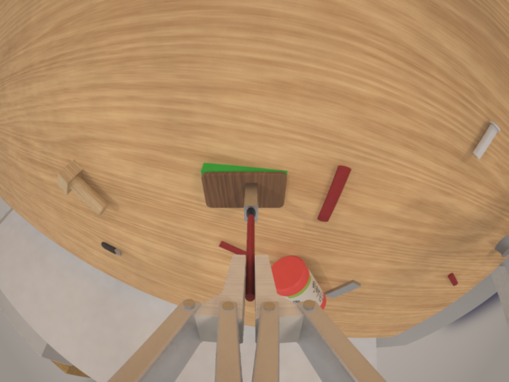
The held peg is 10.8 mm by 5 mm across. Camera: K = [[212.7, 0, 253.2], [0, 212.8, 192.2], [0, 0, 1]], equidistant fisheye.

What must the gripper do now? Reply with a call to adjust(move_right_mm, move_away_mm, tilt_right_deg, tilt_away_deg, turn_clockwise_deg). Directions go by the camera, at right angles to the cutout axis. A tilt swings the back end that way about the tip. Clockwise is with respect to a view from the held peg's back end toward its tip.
adjust(0.0, 0.2, 0, 0, 0)
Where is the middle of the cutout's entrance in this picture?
(251, 214)
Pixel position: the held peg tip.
(250, 220)
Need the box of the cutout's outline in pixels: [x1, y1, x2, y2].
[246, 207, 255, 220]
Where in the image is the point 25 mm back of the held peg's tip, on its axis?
(250, 250)
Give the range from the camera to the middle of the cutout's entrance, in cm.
14.7 cm
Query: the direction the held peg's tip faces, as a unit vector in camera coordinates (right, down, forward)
[0.00, -0.63, 0.78]
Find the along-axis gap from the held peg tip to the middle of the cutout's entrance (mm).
6.0
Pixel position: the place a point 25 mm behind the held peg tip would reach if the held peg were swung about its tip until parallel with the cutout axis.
(250, 250)
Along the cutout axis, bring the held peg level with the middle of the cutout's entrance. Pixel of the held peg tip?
(251, 213)
